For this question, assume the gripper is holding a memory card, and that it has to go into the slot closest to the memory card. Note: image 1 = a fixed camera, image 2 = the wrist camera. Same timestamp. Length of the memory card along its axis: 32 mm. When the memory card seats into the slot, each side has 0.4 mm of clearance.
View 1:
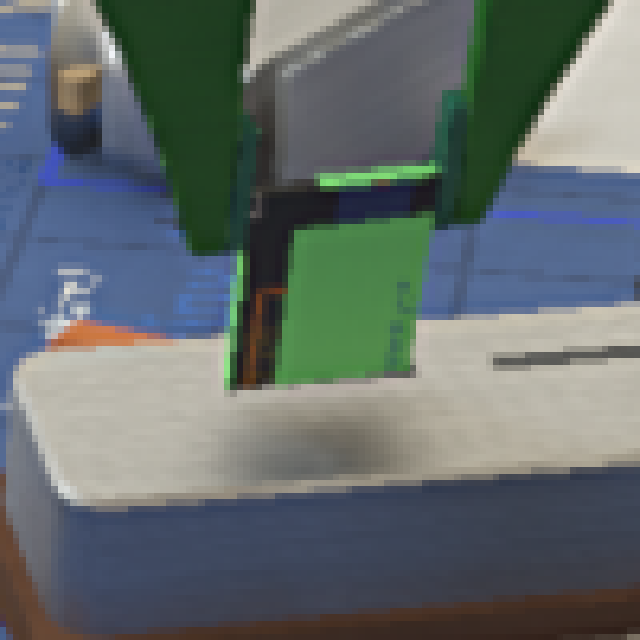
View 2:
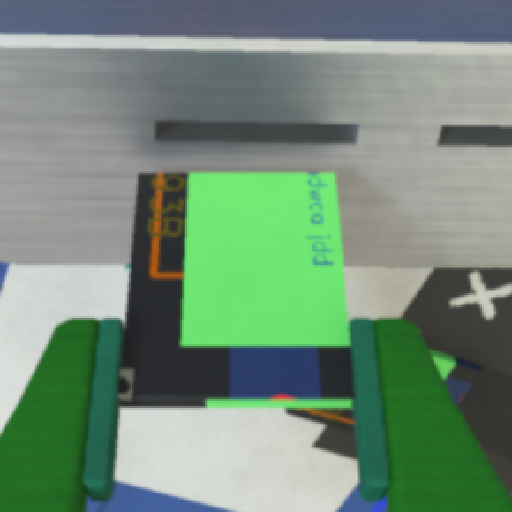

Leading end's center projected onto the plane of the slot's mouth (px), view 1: (313, 397)
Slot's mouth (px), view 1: (322, 376)
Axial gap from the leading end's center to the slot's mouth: 3.1 mm
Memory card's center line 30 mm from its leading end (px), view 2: (236, 386)
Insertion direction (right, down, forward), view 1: [-0.06, 0.81, 0.59]
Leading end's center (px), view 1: (316, 377)
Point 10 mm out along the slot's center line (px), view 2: (260, 183)
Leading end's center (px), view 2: (236, 177)
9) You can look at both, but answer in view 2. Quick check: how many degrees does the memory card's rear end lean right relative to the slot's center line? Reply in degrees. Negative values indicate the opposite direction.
-2
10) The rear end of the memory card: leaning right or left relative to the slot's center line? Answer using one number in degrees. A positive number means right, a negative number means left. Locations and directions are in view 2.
-2
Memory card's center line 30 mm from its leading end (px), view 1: (342, 192)
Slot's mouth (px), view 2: (256, 132)
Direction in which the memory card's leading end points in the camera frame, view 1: [-0.07, 0.72, 0.69]
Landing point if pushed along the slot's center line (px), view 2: (235, 162)
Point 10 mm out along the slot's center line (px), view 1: (329, 310)
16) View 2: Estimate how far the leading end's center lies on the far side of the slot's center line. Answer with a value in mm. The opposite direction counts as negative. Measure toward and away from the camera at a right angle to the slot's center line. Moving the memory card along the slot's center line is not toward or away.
4.2
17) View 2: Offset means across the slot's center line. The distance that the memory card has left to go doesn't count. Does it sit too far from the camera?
Yes.
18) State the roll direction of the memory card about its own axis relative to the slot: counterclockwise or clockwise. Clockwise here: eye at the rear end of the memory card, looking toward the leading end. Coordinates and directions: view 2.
Counterclockwise
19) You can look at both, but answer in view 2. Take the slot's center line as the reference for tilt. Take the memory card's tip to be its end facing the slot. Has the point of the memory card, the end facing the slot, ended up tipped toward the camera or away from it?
Toward the camera
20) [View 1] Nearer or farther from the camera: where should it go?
farther
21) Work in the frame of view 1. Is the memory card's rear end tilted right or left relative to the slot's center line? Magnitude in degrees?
Right, 1°
